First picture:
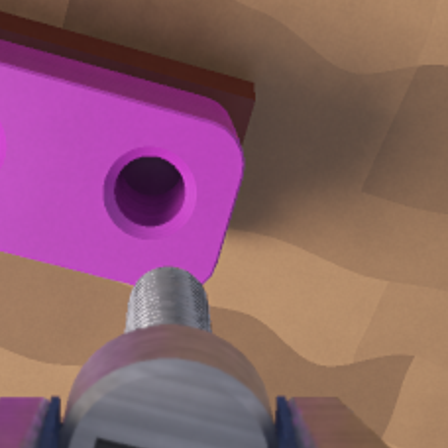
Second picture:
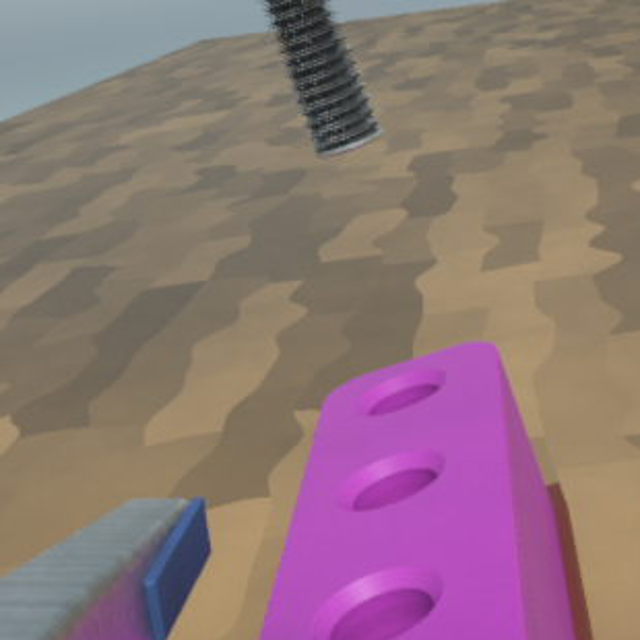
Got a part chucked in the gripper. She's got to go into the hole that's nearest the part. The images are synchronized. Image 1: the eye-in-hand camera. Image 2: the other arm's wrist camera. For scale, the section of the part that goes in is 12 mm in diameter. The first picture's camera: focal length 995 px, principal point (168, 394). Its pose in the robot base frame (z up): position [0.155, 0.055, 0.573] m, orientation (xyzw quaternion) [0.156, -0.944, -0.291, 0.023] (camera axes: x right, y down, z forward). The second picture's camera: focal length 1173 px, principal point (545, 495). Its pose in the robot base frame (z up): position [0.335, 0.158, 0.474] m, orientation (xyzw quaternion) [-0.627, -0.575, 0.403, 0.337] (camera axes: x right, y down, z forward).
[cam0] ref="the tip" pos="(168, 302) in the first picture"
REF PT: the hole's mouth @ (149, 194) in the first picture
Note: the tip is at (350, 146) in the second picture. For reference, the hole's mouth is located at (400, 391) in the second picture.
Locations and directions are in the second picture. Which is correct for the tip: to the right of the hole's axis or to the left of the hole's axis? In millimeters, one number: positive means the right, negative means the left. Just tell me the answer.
+7
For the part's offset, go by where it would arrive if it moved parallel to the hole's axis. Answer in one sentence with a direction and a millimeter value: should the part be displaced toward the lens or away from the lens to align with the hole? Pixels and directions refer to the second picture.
It should be displaced 4 mm toward the lens.
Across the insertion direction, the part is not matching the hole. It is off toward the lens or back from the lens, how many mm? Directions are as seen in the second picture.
Back from the lens, 4 mm.
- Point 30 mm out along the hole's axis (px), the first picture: (146, 235)
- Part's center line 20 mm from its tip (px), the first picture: (168, 351)
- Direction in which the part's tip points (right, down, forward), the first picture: [0.00, -0.40, 0.92]
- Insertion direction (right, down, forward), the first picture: [0.00, -0.40, 0.92]
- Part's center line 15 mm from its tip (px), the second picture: (314, 52)
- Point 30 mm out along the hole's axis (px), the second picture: (335, 228)
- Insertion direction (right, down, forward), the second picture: [0.30, 0.85, 0.44]
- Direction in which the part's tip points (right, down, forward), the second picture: [0.30, 0.85, 0.44]
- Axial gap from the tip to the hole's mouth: 41 mm
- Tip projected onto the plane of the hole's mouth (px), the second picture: (435, 370)
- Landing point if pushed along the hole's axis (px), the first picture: (168, 234)
